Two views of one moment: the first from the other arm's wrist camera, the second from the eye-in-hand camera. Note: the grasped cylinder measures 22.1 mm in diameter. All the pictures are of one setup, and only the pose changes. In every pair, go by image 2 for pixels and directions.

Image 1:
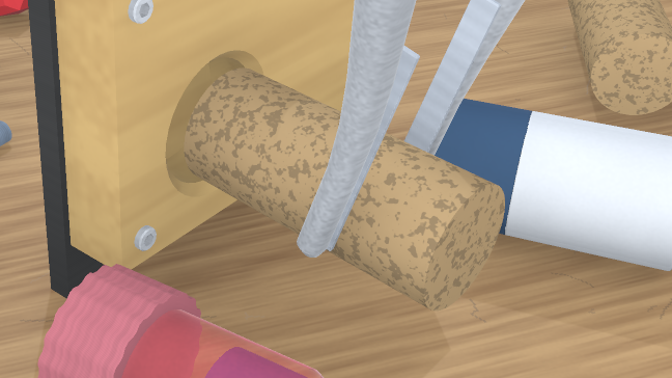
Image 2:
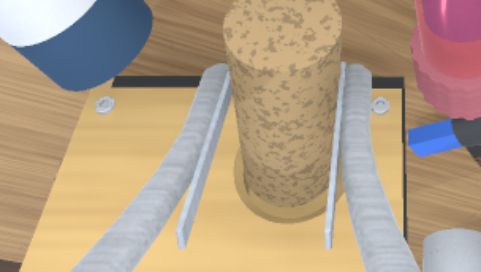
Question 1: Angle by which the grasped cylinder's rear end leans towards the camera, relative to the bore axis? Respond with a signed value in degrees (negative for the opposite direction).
-1
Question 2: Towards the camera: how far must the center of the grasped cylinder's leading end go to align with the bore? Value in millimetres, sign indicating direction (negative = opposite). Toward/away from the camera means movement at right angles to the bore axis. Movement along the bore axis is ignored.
0
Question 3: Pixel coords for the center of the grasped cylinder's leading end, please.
[291, 160]

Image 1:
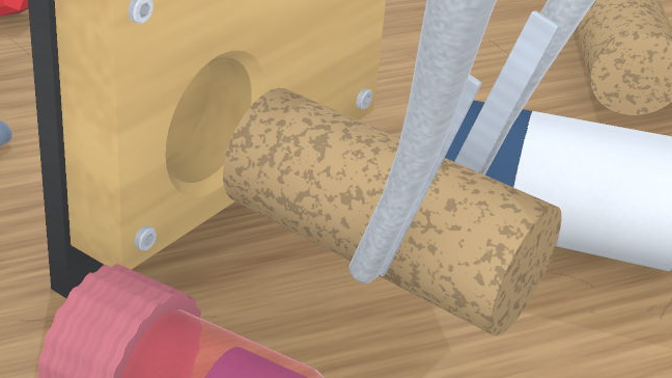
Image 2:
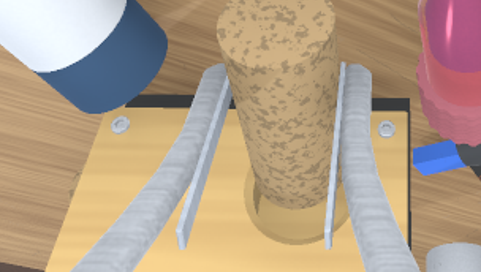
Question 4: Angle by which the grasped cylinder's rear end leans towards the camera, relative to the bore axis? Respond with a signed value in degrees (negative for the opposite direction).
-3
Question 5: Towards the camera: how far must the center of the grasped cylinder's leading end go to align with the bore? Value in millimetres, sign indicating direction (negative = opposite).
0
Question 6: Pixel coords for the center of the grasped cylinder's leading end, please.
[301, 163]

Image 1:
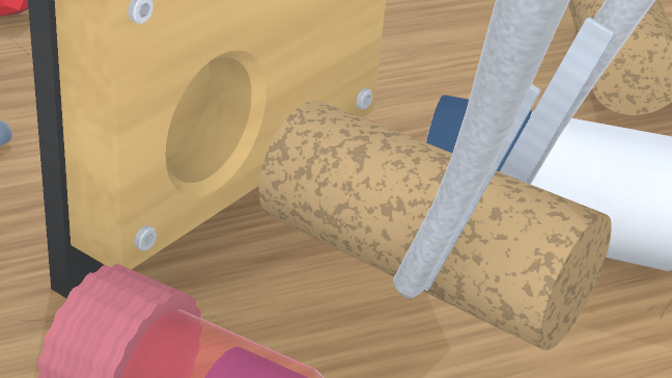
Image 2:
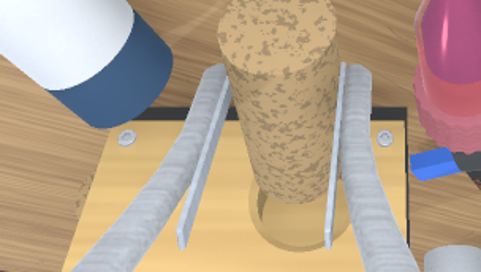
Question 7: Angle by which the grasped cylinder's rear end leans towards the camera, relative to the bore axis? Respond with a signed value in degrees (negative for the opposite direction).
0
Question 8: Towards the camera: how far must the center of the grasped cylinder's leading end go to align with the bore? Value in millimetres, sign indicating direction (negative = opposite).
0
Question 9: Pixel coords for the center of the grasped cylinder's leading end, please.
[299, 157]

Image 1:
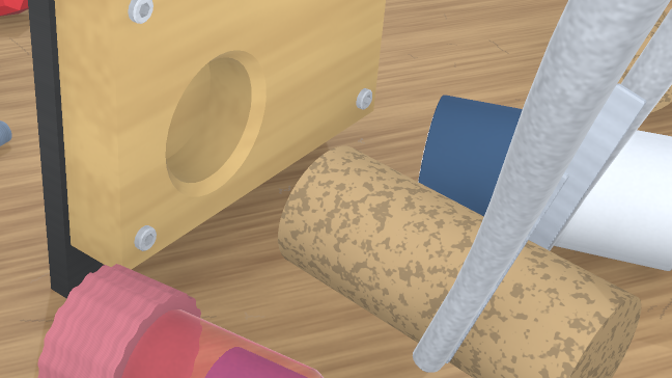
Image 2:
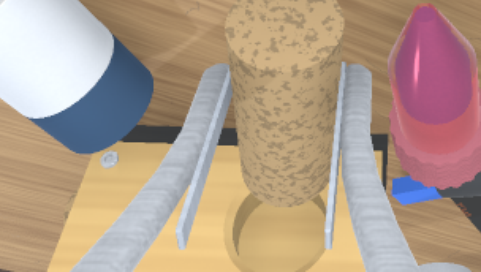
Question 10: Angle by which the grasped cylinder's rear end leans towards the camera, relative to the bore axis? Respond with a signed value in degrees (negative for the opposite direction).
-1
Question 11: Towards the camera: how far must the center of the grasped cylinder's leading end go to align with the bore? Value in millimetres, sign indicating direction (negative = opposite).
2
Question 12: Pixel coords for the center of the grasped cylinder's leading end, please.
[288, 160]

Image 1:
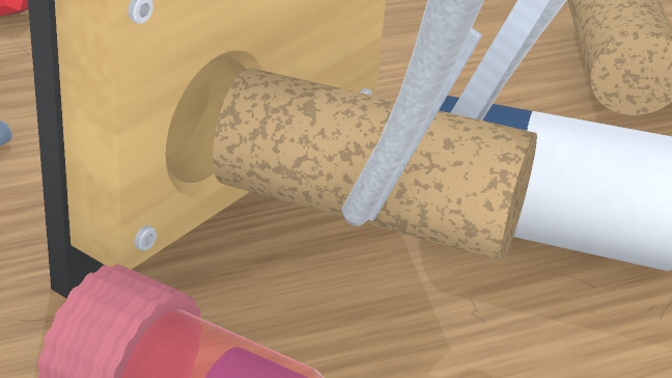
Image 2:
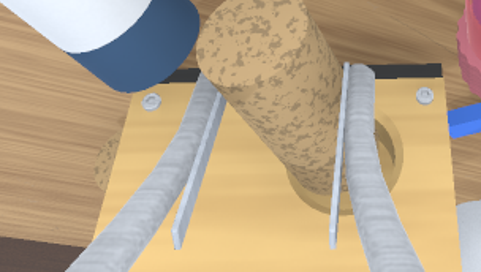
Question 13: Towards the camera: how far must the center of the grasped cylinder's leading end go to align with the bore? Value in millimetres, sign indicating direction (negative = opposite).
0
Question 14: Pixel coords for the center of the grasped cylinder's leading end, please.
[334, 148]
